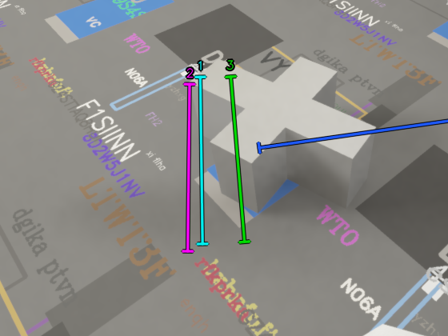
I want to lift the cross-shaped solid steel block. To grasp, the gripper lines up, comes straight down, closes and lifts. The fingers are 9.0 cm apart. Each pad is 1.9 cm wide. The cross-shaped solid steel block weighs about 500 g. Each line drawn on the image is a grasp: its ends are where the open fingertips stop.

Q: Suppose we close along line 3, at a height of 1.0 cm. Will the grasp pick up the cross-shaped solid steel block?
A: Yes.
